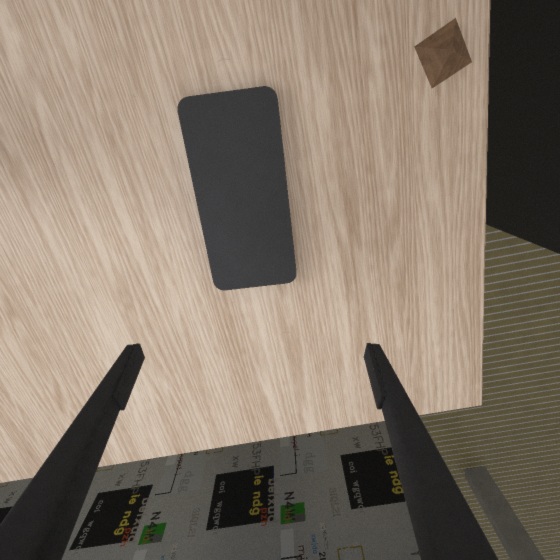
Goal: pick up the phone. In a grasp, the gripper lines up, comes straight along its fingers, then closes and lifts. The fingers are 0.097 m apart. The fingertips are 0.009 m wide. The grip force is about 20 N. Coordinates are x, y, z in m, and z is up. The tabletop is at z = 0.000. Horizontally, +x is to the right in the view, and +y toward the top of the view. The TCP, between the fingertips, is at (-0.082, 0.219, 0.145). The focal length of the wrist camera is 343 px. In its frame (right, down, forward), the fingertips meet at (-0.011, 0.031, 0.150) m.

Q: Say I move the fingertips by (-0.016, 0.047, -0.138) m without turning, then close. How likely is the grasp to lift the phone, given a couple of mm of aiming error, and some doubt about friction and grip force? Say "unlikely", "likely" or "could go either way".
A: could go either way

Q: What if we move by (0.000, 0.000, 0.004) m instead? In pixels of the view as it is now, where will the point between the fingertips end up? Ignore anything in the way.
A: (253, 355)

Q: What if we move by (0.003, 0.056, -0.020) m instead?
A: (260, 213)

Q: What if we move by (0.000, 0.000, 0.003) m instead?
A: (253, 354)

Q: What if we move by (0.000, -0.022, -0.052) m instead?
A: (260, 332)

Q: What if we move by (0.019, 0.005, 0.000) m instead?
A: (297, 339)

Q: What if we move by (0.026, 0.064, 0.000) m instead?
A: (319, 201)

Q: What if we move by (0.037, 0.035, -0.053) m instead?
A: (326, 239)

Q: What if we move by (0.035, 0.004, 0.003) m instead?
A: (336, 345)
